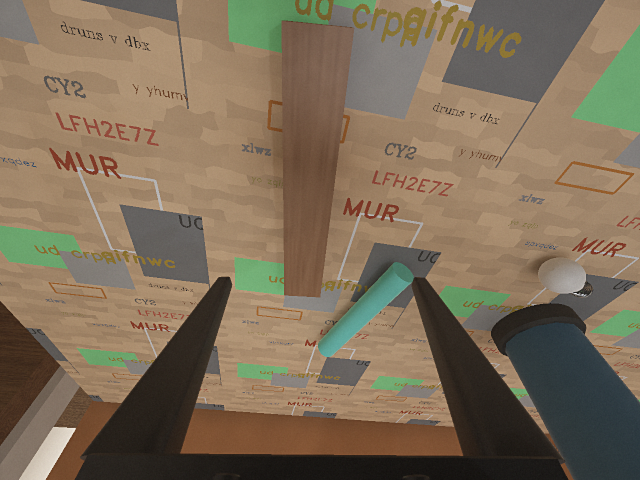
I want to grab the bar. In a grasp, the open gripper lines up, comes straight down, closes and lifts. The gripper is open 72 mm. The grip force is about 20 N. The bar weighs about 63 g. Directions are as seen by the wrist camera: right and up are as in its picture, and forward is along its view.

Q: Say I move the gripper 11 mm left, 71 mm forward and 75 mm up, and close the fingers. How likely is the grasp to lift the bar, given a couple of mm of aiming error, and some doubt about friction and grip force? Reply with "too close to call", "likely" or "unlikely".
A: likely

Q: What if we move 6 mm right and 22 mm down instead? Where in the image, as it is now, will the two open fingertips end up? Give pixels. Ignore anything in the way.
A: (247, 336) and (428, 336)

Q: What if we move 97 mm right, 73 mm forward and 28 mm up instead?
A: (412, 223) and (520, 223)
